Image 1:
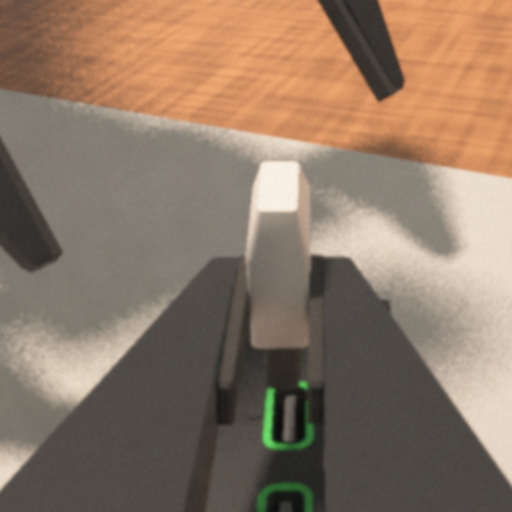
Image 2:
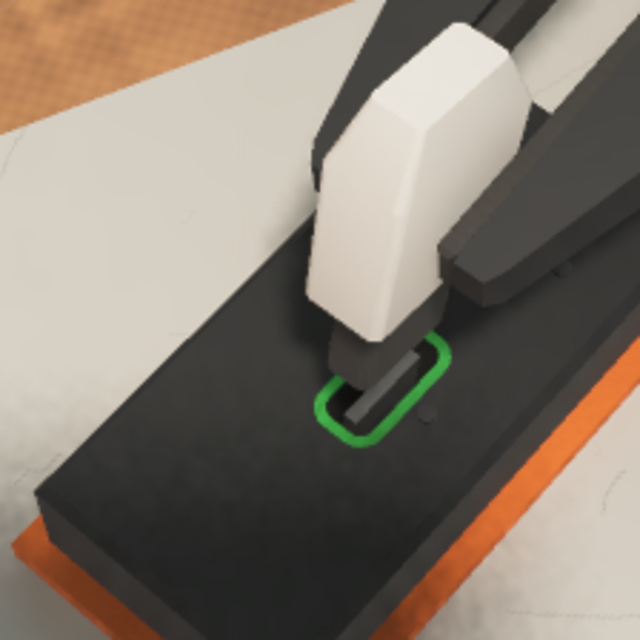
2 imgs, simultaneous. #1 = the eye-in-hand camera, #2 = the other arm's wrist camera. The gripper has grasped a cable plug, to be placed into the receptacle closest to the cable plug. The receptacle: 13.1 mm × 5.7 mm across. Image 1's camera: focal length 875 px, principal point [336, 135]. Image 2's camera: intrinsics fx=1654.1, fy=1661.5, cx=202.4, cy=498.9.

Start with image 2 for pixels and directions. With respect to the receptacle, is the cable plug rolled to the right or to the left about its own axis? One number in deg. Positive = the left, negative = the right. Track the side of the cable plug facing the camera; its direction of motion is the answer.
0

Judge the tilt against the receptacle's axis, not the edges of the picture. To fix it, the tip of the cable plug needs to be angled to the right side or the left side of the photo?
It needs to be angled to the right side.

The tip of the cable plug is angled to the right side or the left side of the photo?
It is angled to the left side.

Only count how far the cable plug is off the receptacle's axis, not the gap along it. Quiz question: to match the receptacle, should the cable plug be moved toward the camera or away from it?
Away from it

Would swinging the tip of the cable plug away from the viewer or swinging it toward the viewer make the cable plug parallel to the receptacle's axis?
Away
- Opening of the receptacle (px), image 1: [289, 414]
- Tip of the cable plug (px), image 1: [284, 359]
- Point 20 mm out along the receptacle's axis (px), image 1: [283, 315]
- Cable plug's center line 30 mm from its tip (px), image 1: [279, 211]
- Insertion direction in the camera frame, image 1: [0.02, 0.90, 0.44]
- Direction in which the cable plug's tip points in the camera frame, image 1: [-0.01, 0.83, 0.55]
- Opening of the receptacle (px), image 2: [382, 381]
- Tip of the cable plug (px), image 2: [385, 340]
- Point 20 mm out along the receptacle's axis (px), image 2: [396, 277]
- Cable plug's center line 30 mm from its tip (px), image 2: [432, 117]
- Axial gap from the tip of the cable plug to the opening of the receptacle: 10.4 mm
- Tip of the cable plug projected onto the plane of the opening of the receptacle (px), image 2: [378, 390]
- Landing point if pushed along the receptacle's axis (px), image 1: [287, 409]

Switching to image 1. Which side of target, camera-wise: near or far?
Far.
